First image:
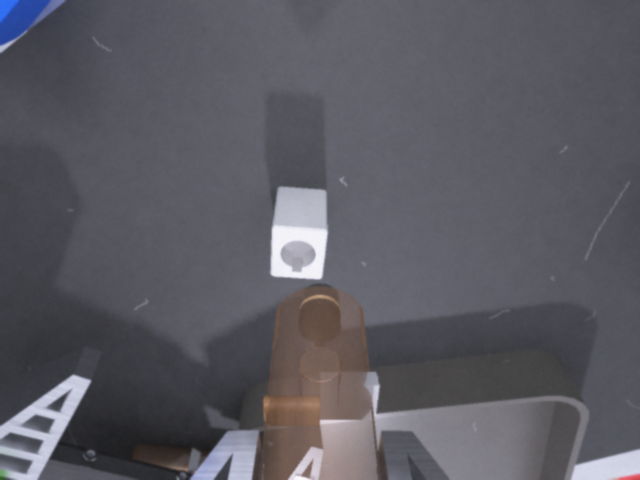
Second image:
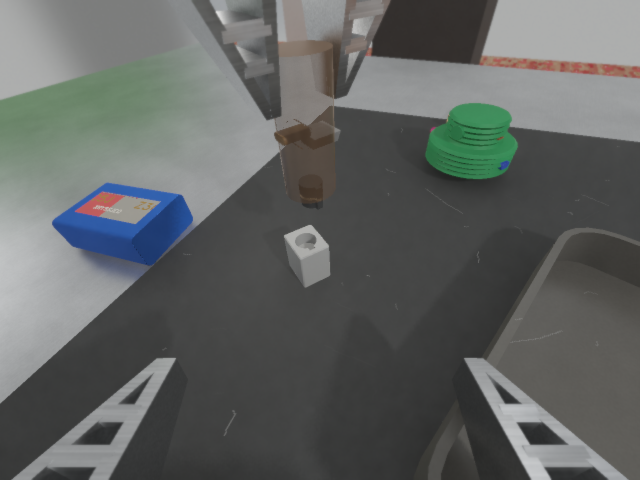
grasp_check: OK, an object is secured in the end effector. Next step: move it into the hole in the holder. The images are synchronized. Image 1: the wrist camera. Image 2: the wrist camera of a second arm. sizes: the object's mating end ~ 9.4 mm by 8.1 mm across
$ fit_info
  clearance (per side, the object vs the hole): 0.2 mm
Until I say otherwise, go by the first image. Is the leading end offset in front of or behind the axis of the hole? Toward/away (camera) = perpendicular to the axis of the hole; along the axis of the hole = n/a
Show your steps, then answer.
The first image: leading end at (319, 297), hole at (298, 254)
The second image: leading end at (312, 201), hole at (305, 240)
Let g be the gap along the axis, d the offset away from the first image's camera, and s the offset to the right in the first image
s ≈ 5.1 mm
In the first image it looks 8.5 mm out along the axis: 0.63 g + 0.78 d - 0.03 s = 8.5
In the second image it looks 13.5 mm out along the axis: 0.71 g - 0.63 d + 0.3 s = 13.5
Solving: g = 15.6 mm, d = -1.5 mm
=> in front
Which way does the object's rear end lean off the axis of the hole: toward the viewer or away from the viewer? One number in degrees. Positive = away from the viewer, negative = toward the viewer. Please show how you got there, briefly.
Leading end at (319, 297)
30 mm back along its center line: (319, 432)
If it were straight, that would be at (319, 432)
The difference has a component of 0.0 px away from the viewer
At about 3.55 px/mm, that's 0.0 / 3.55 = 0.0 mm
Its rear end leans asin(0.0 / 30) = 0° that way
=> 0
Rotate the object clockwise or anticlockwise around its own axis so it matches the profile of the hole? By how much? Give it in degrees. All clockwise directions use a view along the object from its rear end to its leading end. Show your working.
Across its leading end, its midline runs from (301, 297) to (338, 296)
Matched to the hole, that would run from (301, 295) to (338, 298)
So it's rolled about 5° anticlockwise
=> clockwise, 5°
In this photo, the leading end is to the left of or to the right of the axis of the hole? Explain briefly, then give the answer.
Leading end at (319, 297), hole at (298, 254)
Gap along the axis ≈ 15.5 mm
Pushed straight in, it lands at (319, 250)
Its miss has a component of 21.6 px to the right
Scale that way ≈ 4.27 px/mm
Offset = 21.6 / 4.27 = 5.1 mm
=> right
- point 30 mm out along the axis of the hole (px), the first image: (291, 357)
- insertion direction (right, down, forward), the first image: [0.00, -0.60, 0.80]
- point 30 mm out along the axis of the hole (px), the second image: (297, 172)
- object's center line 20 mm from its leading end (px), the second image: (307, 149)
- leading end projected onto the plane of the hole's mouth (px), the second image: (315, 233)
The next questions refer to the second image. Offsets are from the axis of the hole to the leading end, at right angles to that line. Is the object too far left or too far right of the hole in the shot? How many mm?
Right, 3.9 mm
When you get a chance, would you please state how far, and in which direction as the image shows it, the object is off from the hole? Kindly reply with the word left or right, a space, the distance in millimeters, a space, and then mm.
right 3.9 mm
